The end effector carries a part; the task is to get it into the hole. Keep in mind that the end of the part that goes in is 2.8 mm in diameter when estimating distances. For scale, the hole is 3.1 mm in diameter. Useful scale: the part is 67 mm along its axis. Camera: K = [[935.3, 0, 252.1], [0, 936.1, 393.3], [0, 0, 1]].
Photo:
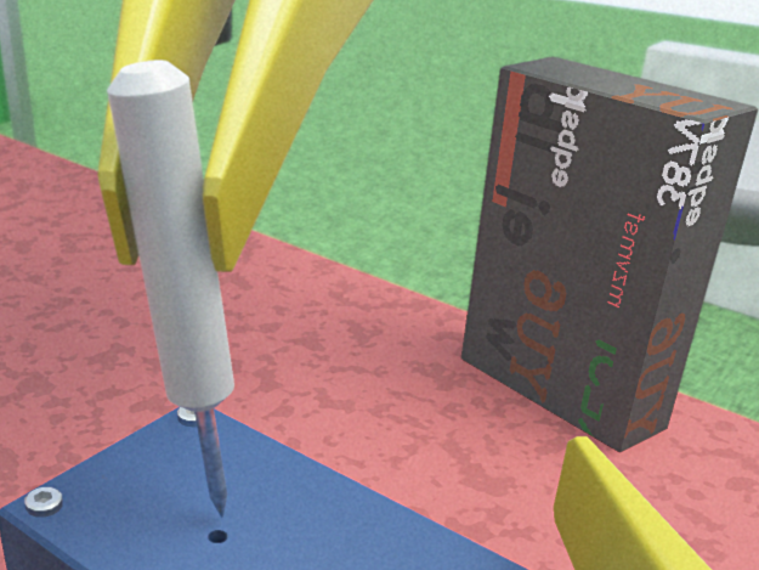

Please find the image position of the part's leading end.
(222, 516)
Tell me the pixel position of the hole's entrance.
(217, 536)
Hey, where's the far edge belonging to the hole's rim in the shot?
(217, 529)
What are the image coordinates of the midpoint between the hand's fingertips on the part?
(165, 232)
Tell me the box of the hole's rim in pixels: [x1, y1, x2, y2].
[207, 529, 228, 543]
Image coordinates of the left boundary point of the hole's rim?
(207, 537)
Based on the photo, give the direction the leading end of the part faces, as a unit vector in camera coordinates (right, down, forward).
[0.12, 0.85, 0.52]
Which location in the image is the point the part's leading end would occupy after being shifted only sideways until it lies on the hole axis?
(217, 530)
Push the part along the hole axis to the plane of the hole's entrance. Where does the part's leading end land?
(222, 522)
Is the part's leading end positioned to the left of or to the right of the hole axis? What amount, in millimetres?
right, 0.7 mm
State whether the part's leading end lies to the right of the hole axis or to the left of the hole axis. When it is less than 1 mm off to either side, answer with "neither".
neither
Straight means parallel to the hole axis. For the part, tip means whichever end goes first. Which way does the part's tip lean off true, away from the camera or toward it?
Toward
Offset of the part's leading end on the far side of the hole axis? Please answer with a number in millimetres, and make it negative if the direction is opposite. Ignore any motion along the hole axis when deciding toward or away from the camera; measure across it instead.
3.2
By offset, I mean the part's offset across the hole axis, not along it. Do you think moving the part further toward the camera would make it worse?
No
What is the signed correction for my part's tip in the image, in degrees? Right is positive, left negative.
-6°
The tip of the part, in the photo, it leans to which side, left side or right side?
right
